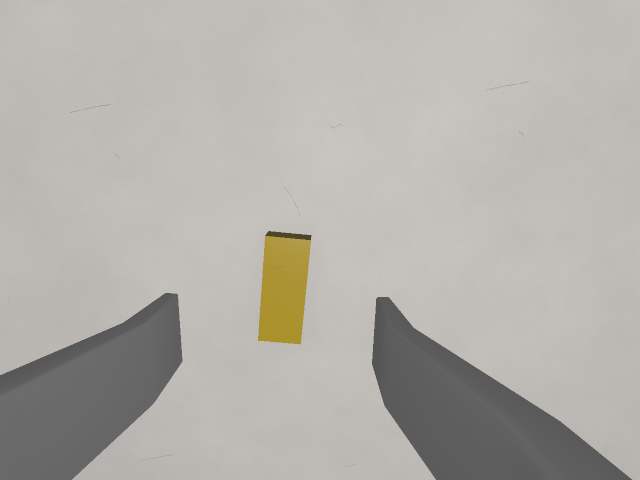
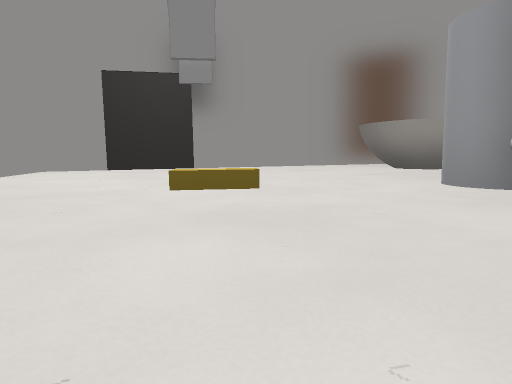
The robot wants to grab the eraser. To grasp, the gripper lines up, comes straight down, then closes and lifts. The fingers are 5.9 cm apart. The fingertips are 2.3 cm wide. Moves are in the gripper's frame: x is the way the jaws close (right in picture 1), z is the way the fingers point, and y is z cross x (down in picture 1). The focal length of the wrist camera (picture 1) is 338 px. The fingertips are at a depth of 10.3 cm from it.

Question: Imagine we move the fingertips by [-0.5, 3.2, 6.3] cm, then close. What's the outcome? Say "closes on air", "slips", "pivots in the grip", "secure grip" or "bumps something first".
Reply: secure grip

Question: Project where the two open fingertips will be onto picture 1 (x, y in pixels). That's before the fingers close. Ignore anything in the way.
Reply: [223, 328] and [339, 330]

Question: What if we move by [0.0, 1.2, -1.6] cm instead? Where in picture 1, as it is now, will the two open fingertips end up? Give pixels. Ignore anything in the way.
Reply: [159, 400] and [381, 402]

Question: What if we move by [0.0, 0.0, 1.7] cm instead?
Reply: [199, 305] and [365, 308]

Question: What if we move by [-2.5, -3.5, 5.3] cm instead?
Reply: [163, 196] and [300, 199]
